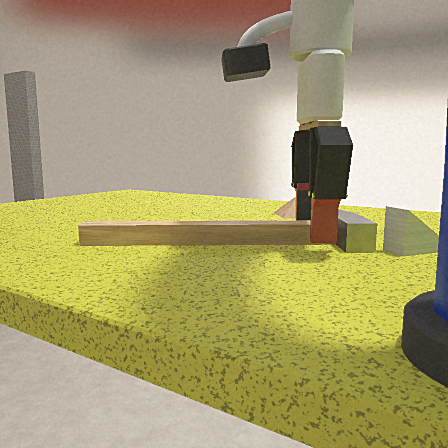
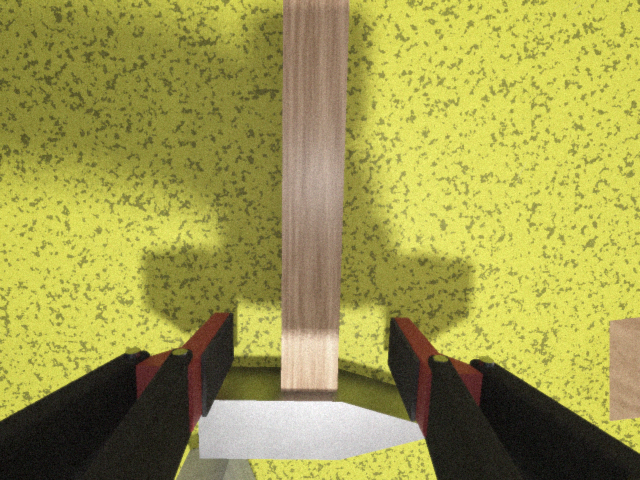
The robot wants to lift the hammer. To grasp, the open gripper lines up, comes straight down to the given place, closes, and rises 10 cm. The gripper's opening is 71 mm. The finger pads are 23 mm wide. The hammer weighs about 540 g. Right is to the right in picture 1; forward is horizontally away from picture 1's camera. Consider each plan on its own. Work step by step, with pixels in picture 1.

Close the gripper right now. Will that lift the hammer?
Open fingertips: (307, 226) and (321, 240)
Their height above the table: 9 mm
Way in: clear.
The fingers overlap it by 11 mm from their tips.
Width at the pads: 23 mm
Once gripped, the pads press on it head-on.
Weight: about 540 g
Center of mass: (328, 229), 14 mm horizontally from the middle of where it's gripped
The pads can hold that.
Answer: Yes

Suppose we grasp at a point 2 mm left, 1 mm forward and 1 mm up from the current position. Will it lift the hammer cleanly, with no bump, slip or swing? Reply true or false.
Open fingertips: (305, 226) and (320, 240)
Their height above the table: 9 mm
Way in: clear.
The fingers overlap it by 11 mm from their tips.
Width at the pads: 23 mm
Once gripped, the pads press on it head-on.
Weight: about 540 g
Center of mass: (328, 229), 16 mm horizontally from the middle of where it's gripped
The pads can hold that.
Answer: true
